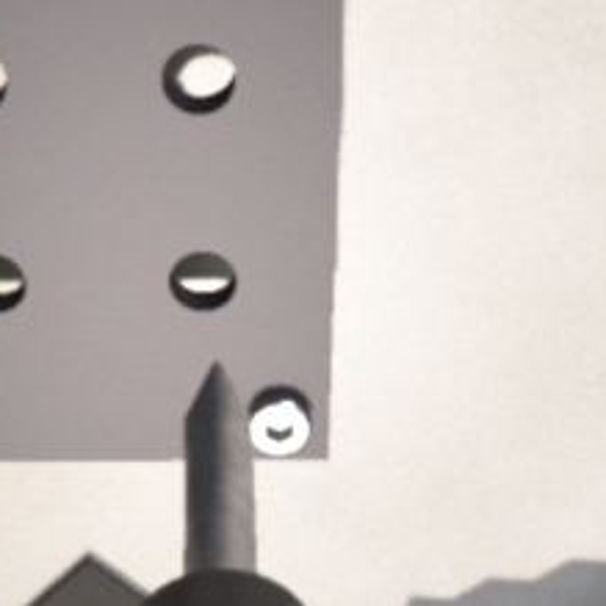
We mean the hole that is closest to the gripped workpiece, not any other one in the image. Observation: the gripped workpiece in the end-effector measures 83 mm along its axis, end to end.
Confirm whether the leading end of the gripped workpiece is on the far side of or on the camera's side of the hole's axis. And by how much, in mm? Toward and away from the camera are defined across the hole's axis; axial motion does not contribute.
Far side, 0.2 mm

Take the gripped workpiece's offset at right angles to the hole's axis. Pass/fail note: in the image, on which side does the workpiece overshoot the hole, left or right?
Right

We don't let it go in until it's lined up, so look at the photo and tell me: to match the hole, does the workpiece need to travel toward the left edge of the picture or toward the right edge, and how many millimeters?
Toward the left edge, 2.0 mm

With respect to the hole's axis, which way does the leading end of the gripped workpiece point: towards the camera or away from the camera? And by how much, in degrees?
0°

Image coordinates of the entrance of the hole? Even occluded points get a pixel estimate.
[198, 80]

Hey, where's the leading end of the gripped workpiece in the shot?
[216, 365]

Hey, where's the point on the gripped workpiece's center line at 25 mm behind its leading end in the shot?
[220, 579]

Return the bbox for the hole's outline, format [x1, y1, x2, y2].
[161, 44, 235, 114]

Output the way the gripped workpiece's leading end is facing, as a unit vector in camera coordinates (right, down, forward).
[-0.02, -0.73, 0.68]

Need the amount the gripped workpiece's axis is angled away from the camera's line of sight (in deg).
34°

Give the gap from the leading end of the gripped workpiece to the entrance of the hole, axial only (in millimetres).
45.2 mm

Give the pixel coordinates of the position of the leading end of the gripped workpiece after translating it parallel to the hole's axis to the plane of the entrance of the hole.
[219, 82]
